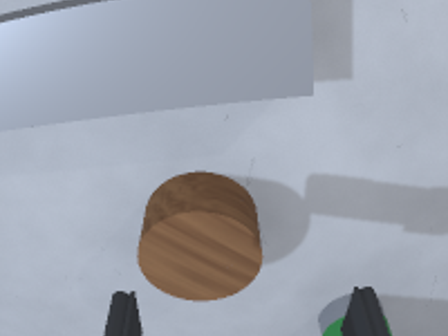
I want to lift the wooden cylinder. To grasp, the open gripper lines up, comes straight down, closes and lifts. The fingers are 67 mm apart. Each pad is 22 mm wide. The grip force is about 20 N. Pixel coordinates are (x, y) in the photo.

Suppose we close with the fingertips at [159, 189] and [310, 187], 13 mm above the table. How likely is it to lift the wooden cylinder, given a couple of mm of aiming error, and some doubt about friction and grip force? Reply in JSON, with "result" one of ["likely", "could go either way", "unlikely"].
{"result": "unlikely"}
